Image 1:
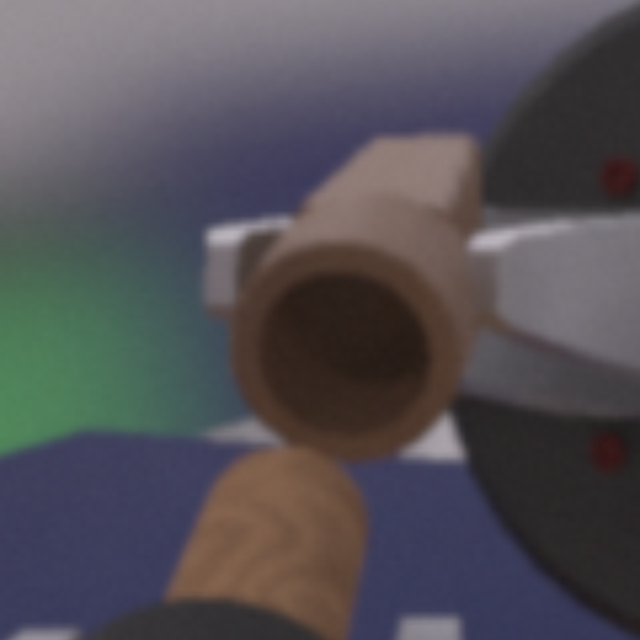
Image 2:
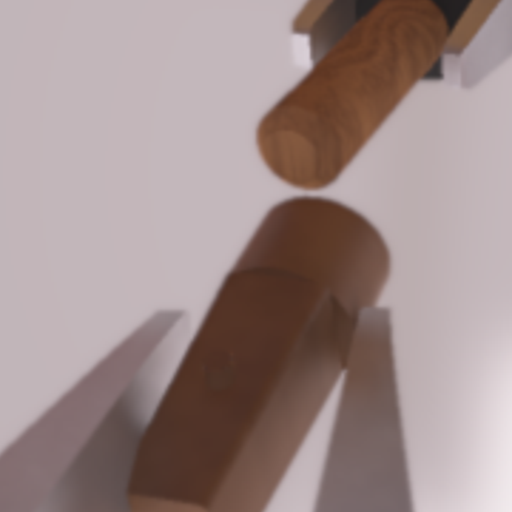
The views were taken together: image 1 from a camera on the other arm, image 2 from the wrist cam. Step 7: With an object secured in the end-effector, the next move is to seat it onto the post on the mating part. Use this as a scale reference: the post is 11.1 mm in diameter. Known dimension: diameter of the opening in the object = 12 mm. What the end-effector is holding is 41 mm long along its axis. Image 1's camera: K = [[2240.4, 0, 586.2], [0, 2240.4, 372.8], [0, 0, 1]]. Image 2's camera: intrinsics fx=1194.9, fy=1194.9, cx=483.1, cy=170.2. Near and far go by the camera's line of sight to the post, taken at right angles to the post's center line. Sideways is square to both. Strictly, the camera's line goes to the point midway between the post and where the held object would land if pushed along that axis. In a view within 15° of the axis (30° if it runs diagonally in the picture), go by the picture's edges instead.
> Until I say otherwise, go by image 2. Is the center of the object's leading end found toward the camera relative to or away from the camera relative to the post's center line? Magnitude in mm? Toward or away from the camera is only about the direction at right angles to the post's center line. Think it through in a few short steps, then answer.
Image 2: leading end at (325,251), post at (291,157)
Image 1: leading end at (344,354), post at (289,514)
Let g be the gap along the axis, d the offset away from image 2's camera, and s the offset to the right in image 2
s ≈ 9.8 mm
In image 2 it looks 5.4 mm out along the axis: 0.66 g + 0.75 d - 0.04 s = 5.4
In image 1 it looks 0.3 mm across the axis (right is positive): -0.85 d + 0.53 s = 0.3
Solving: g = 2.2 mm, d = 5.8 mm
Answer: Away, 5.8 mm
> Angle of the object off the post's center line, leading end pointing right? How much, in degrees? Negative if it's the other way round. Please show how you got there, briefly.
Leading end at (325,251)
30 mm back along its center line: (221,443)
If it were straight, that would be at (190,424)
The difference has a component of 35.5 px right
At about 10.48 px/mm, that's 35.5 / 10.48 = 3.4 mm
Its back end leans asin(3.4 / 30) = 7° that way, so its leading end points left
Answer: -7
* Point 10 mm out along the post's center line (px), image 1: (304,469)
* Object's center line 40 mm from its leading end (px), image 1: (425,202)
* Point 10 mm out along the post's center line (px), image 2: (249,203)
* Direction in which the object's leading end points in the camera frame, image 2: [0.23, -0.56, 0.80]
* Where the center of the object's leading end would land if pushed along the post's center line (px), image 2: (332,241)
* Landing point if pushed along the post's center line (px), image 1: (341,362)
